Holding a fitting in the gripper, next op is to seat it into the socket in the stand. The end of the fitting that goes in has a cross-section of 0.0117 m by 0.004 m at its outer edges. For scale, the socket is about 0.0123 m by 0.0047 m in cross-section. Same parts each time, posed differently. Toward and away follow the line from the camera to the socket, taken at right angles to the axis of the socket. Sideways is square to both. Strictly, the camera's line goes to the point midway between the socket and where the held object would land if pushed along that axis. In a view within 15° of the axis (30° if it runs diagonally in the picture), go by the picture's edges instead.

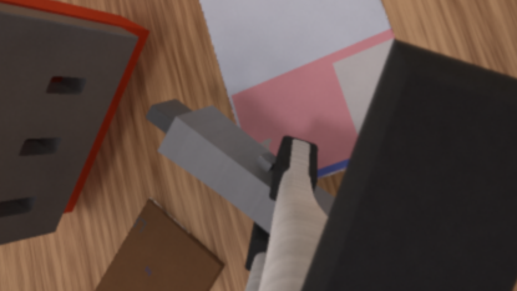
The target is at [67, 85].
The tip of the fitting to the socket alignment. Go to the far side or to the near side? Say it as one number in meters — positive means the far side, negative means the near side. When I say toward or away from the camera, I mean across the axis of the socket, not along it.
-0.009
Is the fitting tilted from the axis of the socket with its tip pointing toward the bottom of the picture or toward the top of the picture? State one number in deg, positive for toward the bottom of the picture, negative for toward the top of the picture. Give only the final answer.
-5.9
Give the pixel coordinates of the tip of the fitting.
[161, 107]
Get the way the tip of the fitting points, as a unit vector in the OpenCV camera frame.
[-0.81, -0.52, 0.28]

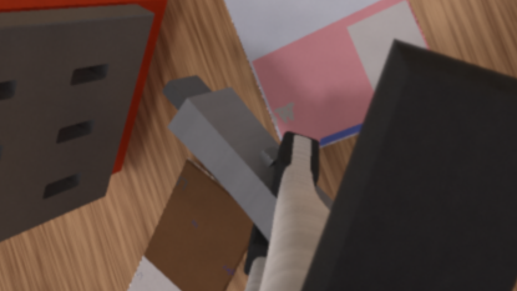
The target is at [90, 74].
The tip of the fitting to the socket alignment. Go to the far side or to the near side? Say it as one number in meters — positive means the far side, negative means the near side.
-0.005
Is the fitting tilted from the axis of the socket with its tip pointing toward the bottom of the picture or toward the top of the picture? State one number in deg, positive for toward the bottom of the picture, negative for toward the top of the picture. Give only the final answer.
-17.3
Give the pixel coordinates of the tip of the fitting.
[179, 82]
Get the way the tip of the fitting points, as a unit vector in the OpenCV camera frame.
[-0.68, -0.65, 0.33]

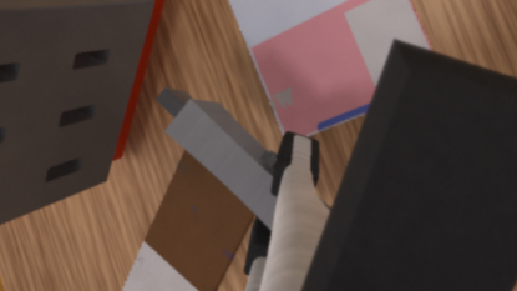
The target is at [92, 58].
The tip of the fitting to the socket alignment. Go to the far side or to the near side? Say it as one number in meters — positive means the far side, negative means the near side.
-0.004
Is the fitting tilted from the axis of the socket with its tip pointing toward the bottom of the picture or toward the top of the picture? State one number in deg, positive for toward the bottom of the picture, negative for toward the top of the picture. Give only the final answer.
-12.2
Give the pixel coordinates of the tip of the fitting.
[170, 94]
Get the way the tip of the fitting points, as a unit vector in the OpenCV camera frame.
[-0.74, -0.59, 0.31]

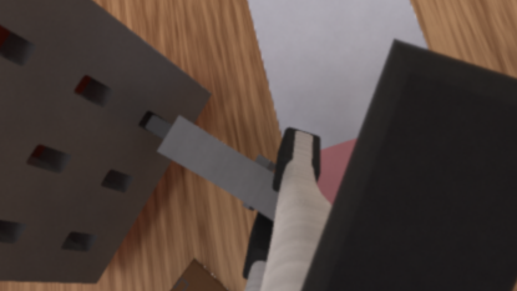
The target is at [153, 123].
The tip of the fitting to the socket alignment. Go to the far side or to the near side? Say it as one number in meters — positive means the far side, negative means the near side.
0.000
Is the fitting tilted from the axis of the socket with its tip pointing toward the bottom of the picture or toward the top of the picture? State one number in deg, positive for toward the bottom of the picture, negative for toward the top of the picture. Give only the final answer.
0.0
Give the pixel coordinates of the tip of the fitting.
[158, 126]
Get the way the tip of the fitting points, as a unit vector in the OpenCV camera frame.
[-0.84, -0.38, 0.40]

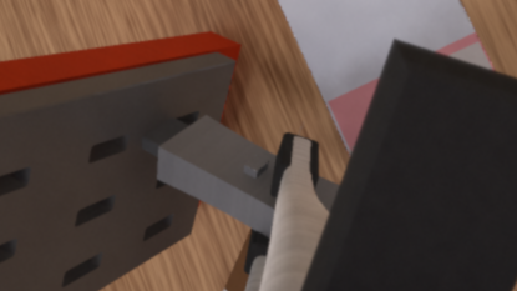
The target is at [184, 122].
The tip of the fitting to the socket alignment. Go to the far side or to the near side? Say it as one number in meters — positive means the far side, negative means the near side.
0.010
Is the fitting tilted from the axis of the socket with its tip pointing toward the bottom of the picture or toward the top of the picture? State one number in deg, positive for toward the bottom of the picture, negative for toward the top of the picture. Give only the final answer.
0.0
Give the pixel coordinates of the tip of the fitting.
[157, 132]
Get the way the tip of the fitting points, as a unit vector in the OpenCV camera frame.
[-0.85, -0.33, 0.41]

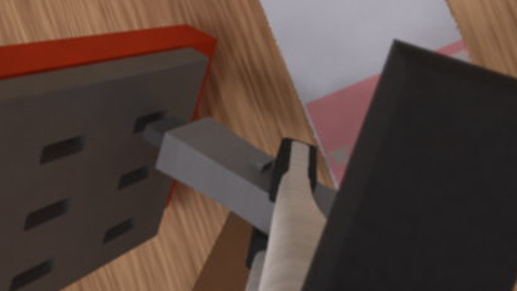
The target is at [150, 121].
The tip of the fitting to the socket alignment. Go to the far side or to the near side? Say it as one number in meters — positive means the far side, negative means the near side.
0.000
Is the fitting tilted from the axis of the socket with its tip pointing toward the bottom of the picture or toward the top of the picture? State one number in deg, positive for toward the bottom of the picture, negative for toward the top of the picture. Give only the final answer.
0.0
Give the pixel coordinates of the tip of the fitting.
[158, 126]
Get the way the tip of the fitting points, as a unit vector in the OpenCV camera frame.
[-0.84, -0.38, 0.40]
